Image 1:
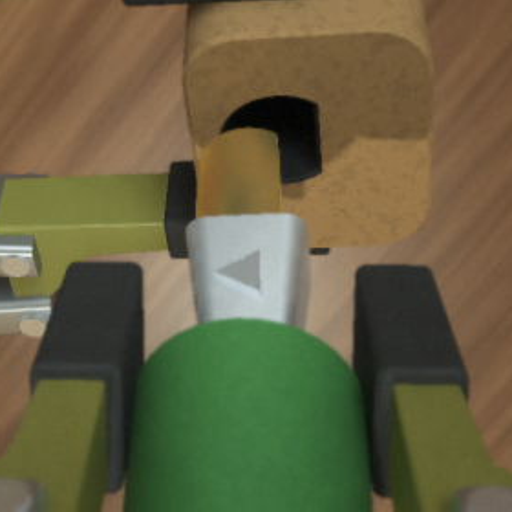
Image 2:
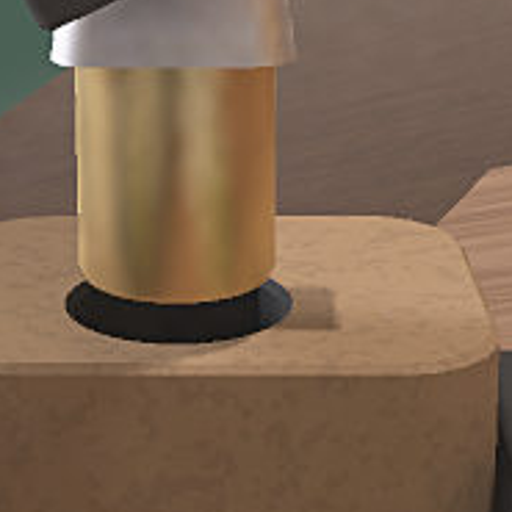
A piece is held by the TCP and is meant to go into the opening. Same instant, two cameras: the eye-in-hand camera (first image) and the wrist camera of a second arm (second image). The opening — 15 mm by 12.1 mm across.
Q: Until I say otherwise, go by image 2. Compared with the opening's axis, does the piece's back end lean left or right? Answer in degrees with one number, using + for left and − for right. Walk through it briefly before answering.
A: Tip at (177,269)
10 mm back along its center line: (175,129)
If it were straight, that would be at (175,129)
The difference has a component of 0.0 px right
At about 14.86 px/mm, that's 0.0 / 14.86 = 0.0 mm
Its back end leans asin(0.0 / 10) = 0° that way
=> 0

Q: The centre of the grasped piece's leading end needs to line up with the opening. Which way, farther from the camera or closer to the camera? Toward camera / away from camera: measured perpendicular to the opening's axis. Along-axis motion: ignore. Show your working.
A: Image 2: tip at (177,269), opening at (178,300)
Image 1: tip at (250,163), opening at (280,141)
Let g be the gap along the axis, d the offset away from image 2's camera, and s the offset to the right in image 2
s ≈ -0.1 mm
In image 2 it looks 2.1 mm out along the axis: 0.93 g + 0.36 d = 2.1
In image 1 it looks -4.0 mm across the axis (right is positive): 1.0 d + 0.06 s = -4.0
Solving: g = 3.8 mm, d = -4.0 mm
=> farther

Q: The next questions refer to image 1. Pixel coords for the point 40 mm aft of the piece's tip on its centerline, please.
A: (248,439)

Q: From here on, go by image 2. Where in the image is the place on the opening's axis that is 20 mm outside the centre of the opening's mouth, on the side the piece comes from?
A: (175,26)

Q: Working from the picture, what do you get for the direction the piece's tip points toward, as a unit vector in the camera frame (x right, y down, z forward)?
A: [0.02, 0.97, 0.23]

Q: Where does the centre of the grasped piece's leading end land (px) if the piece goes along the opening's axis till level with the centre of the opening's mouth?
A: (177,321)

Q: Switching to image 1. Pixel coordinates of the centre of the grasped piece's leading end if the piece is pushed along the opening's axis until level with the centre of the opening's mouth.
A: (250,143)

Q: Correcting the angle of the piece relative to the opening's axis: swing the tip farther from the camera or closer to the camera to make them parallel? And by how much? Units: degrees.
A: 0°
